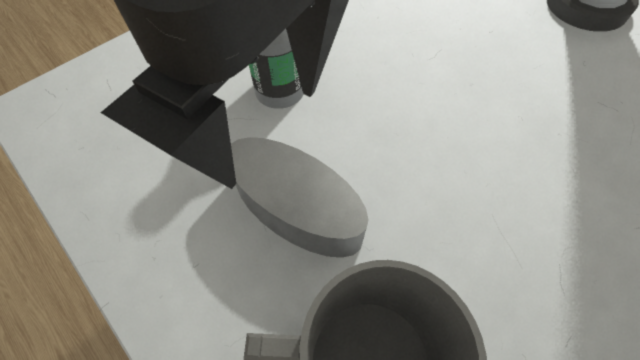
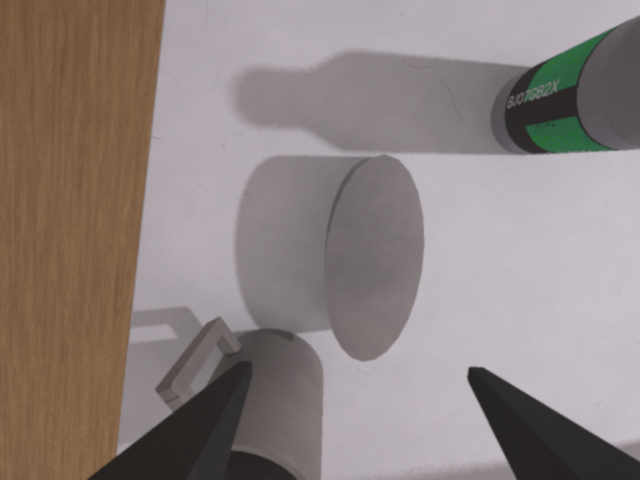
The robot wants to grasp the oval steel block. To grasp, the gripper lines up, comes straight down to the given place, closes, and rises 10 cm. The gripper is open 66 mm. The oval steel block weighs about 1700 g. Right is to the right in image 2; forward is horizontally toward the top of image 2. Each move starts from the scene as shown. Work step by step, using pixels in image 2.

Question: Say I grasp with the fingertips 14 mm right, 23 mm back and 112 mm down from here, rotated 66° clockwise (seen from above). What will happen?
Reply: Open fingertips: (344, 247) and (378, 328)
Their height above the table: 9 mm
Way in: a finger hits the oval steel block at (344, 263).
Answer: A finger hits the oval steel block on the way in.

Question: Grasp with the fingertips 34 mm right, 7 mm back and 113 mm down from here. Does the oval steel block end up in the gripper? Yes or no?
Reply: Open fingertips: (344, 266) and (440, 267)
Their height above the table: 8 mm
Way in: a finger hits the oval steel block at (346, 288).
Answer: No

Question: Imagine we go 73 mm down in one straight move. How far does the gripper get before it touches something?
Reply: Path of the gripper's tip: (358, 369) to (345, 279)
Height above the table: 120 mm to 47 mm
Nothing is in the way.
Answer: All the way
